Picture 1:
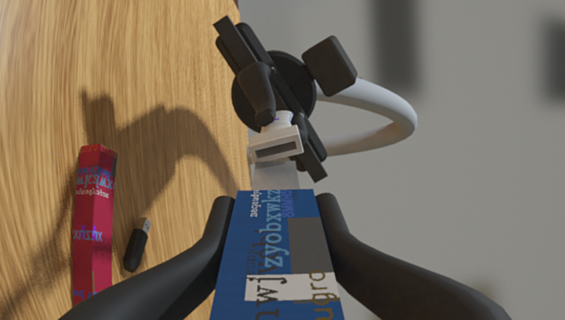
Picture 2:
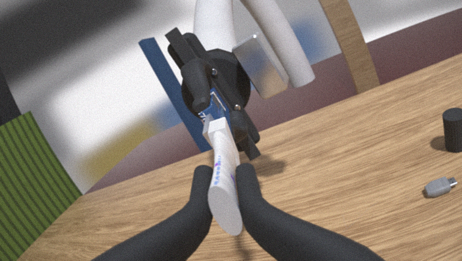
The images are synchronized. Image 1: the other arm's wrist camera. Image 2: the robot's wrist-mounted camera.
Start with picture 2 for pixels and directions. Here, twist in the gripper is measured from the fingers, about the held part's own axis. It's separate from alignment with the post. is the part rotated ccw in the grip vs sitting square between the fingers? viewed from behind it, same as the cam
yes
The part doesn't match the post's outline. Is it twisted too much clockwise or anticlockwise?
clockwise
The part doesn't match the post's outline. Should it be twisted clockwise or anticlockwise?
anticlockwise
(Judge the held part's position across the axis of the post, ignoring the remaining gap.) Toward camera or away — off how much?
3.2 mm toward the camera.
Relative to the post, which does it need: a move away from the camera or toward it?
away
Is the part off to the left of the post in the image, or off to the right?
It's off to the right.
